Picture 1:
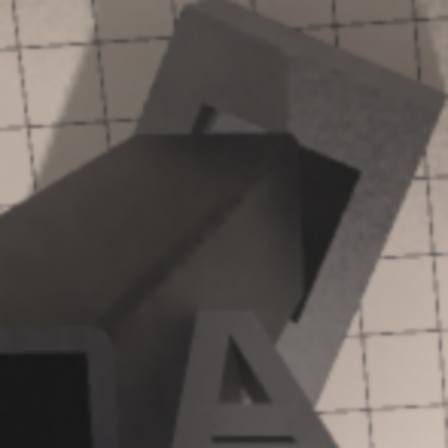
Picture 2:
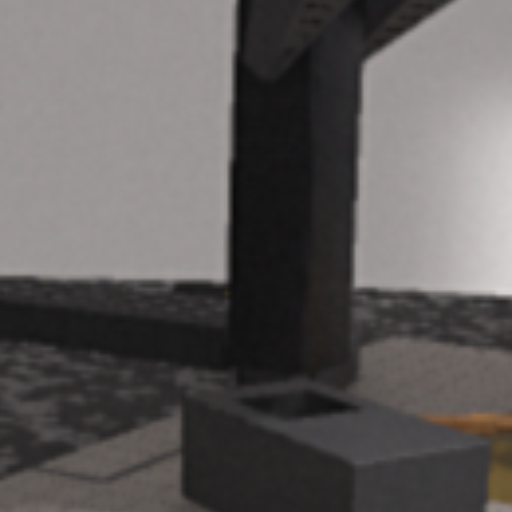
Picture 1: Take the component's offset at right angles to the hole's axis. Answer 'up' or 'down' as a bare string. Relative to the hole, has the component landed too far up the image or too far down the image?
up
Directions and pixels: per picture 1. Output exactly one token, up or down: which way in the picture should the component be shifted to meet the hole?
down
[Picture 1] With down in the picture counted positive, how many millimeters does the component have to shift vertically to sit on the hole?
1.2 mm
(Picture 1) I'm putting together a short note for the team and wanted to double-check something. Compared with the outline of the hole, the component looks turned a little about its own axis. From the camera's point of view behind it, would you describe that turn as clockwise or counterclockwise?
Counterclockwise
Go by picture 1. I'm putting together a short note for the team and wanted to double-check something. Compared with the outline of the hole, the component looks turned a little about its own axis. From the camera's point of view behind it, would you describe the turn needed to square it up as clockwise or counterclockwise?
Clockwise
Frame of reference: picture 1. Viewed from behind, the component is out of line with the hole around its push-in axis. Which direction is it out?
Counterclockwise
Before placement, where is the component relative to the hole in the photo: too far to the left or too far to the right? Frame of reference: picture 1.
It's too far to the left.
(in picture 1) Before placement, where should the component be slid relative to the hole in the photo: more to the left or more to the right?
It should be slid more to the right.
